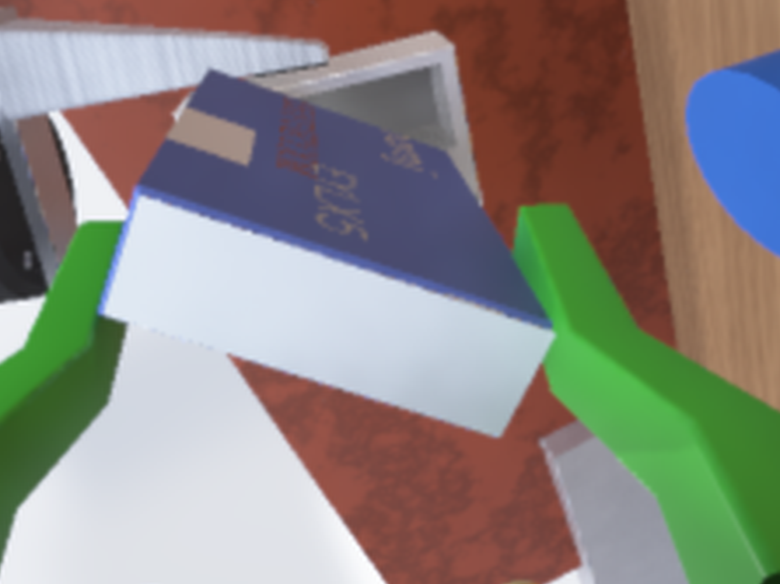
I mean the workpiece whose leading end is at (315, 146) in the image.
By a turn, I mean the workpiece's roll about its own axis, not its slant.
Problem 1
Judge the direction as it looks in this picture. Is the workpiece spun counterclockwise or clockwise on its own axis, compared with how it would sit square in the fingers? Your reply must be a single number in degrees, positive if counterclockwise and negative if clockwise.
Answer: -22.2
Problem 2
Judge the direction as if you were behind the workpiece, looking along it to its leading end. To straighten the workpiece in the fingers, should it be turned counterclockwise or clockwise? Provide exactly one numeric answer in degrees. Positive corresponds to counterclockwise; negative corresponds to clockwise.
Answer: +22.2
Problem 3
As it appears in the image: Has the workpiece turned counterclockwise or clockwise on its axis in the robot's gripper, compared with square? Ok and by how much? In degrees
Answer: Clockwise, 22.2°
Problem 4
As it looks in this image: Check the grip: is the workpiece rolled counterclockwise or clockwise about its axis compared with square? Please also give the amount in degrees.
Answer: Clockwise, 22.2°
